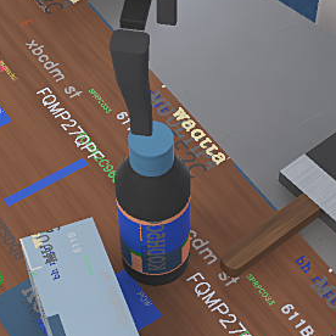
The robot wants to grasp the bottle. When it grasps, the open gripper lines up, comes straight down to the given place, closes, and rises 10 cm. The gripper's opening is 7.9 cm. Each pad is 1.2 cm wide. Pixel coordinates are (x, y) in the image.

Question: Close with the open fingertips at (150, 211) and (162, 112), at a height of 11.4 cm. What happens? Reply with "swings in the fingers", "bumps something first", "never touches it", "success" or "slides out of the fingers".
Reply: success
